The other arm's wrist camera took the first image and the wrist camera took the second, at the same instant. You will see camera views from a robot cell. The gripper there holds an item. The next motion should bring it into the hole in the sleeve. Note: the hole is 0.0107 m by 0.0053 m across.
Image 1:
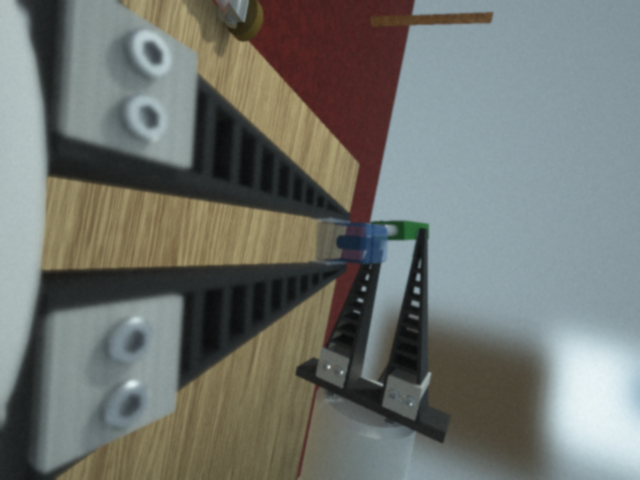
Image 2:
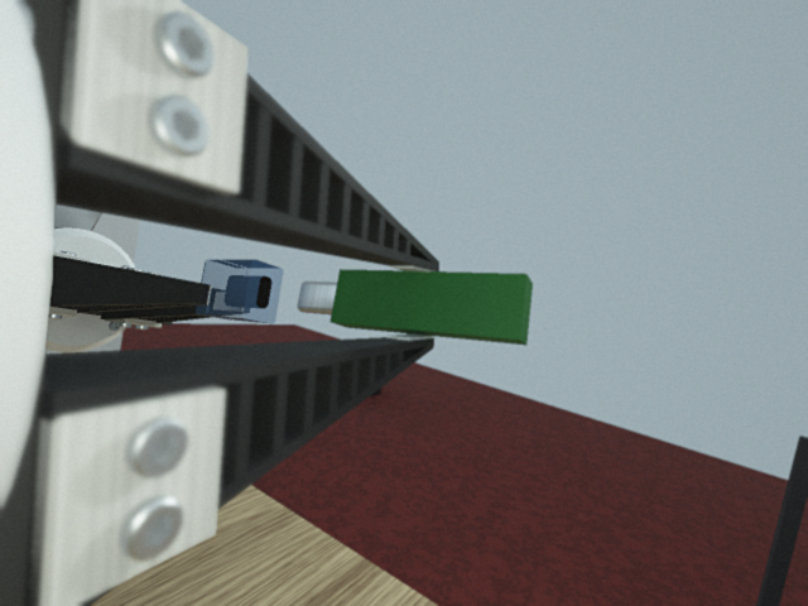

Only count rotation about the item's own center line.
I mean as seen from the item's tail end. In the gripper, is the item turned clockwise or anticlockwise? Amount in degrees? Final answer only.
Clockwise, 12°
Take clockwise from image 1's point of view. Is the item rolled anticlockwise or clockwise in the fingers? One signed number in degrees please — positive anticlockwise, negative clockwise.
12
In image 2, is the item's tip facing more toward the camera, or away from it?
Away
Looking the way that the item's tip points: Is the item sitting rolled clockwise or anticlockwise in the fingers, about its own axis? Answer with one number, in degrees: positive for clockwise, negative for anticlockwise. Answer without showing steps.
12
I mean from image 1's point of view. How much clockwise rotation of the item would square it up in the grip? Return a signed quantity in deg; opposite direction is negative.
12
